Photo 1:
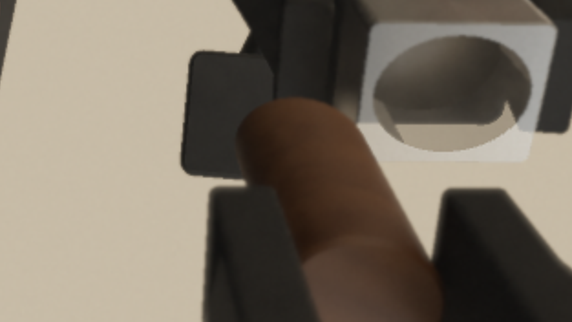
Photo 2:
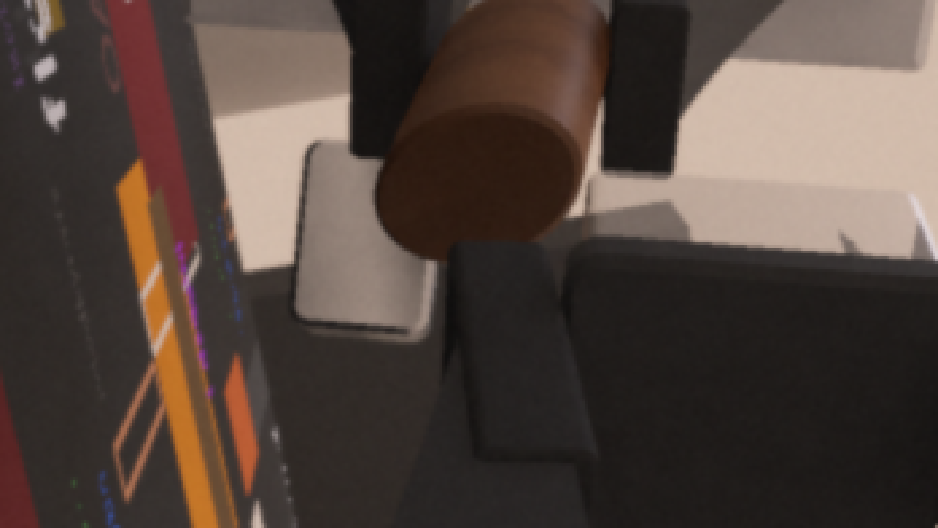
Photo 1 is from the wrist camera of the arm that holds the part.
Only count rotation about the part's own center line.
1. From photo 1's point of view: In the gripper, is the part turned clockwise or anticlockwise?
Clockwise
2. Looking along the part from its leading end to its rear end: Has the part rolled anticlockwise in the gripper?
Yes
